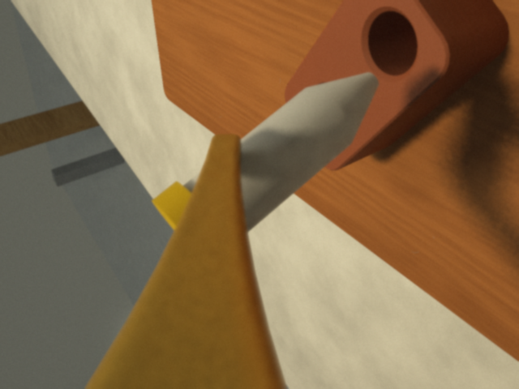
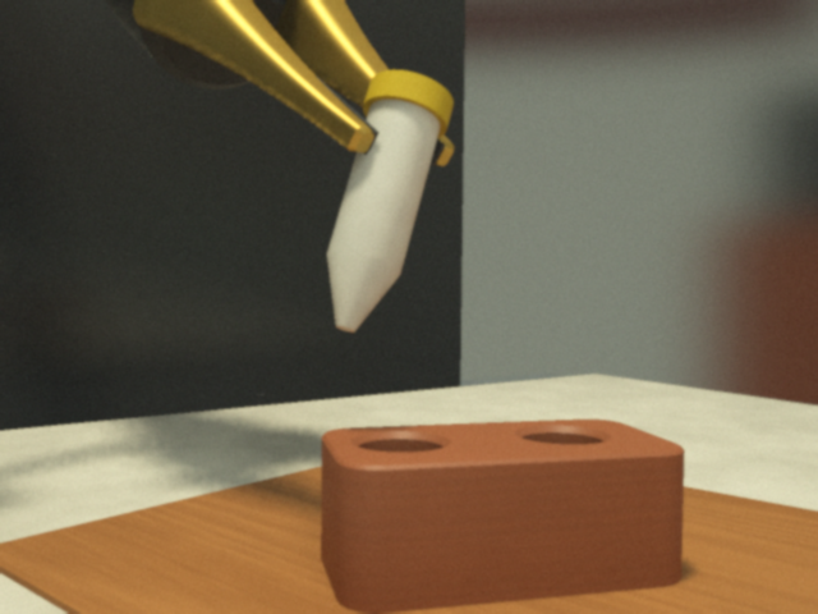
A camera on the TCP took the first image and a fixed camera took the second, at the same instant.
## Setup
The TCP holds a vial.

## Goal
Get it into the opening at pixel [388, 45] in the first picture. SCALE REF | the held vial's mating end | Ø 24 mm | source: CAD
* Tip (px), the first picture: (372, 79)
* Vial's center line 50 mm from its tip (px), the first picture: (262, 170)
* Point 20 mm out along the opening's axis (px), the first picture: (352, 56)
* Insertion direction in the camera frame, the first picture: [0.81, -0.36, 0.47]
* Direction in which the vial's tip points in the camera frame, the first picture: [0.75, -0.63, 0.22]
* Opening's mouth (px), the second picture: (400, 441)
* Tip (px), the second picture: (345, 328)
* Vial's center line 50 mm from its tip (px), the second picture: (386, 183)
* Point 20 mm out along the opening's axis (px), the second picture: (401, 374)
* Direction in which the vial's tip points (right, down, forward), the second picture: [-0.25, 0.94, -0.23]
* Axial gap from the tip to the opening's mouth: 32.3 mm
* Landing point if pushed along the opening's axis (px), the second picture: (344, 431)
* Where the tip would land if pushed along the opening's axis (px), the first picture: (433, 57)

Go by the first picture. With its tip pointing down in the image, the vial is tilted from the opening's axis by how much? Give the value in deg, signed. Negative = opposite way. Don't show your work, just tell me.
-18

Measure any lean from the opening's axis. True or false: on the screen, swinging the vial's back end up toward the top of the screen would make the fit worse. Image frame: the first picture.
False

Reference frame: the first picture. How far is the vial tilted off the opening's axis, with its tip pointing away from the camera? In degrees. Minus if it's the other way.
-12

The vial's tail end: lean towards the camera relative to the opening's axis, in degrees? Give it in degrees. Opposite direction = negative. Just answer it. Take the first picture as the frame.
-12

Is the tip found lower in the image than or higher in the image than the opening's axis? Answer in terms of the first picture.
Lower

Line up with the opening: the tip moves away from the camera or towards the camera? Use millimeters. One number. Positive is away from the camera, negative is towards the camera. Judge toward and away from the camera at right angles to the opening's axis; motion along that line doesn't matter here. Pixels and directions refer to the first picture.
19.5

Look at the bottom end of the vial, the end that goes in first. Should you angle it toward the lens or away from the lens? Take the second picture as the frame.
away

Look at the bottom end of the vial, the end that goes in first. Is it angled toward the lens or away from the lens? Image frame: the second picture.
toward
